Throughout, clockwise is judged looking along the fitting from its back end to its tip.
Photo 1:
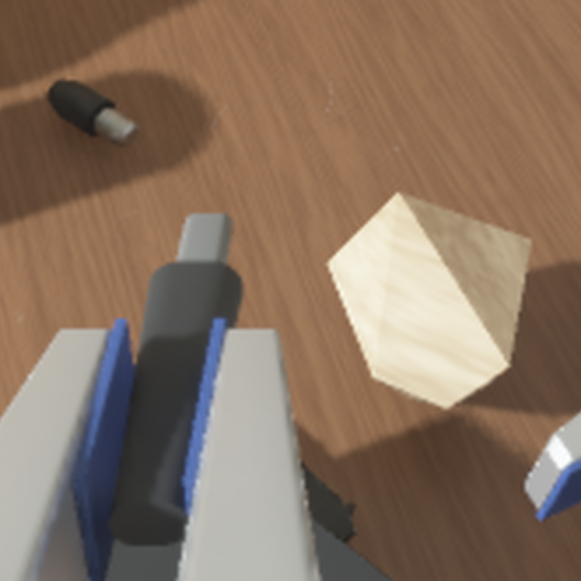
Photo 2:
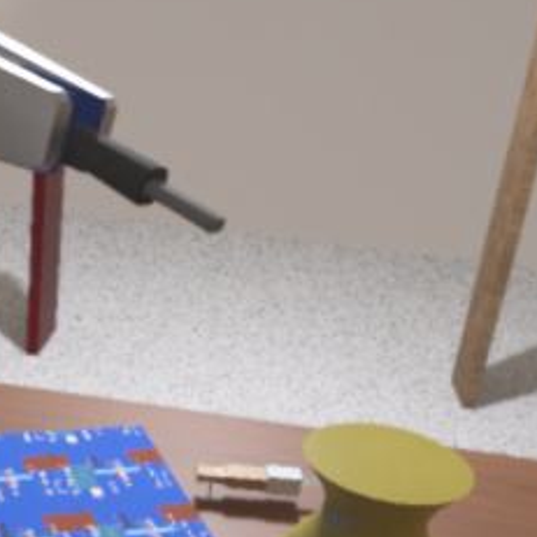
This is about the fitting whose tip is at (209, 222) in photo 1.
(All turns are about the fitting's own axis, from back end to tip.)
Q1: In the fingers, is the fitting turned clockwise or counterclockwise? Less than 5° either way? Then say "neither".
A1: neither
